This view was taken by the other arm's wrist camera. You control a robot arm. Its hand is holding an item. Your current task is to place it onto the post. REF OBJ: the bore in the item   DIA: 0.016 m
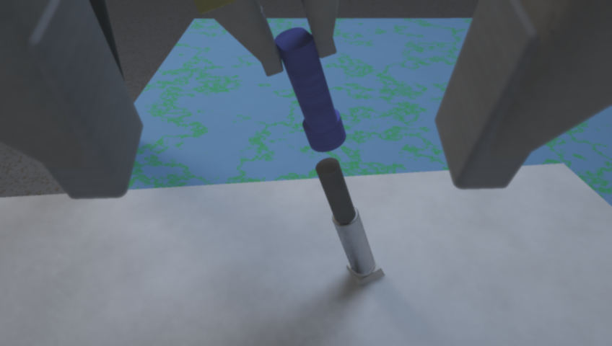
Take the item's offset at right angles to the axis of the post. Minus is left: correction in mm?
-6.0 mm
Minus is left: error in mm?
6.0 mm
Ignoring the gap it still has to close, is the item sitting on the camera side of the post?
No
